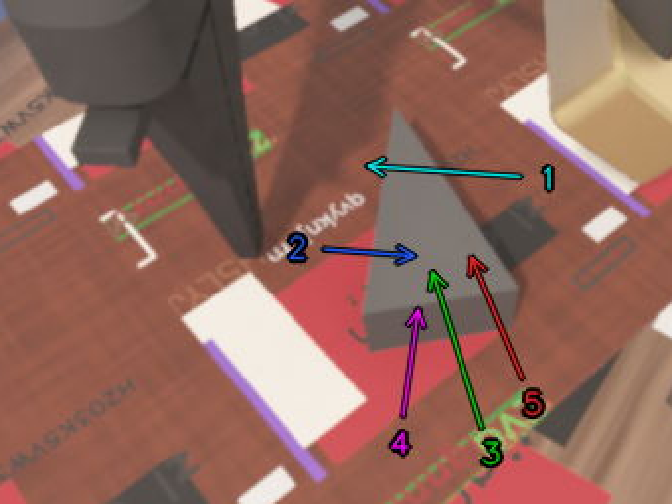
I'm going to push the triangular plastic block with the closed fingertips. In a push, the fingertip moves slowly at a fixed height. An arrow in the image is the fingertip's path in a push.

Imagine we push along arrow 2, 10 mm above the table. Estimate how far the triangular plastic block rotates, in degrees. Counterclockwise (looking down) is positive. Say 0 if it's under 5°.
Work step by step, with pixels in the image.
The push goes from [324, 249] to [413, 255].
In the image, it goes mostly right.
The center of mass is at [424, 251]. Projected to the push's height, it's at [424, 256].
The push's line passes through the center of mass.
Pushing right, through the center of mass, slides it with almost no turn.
Answer: 0
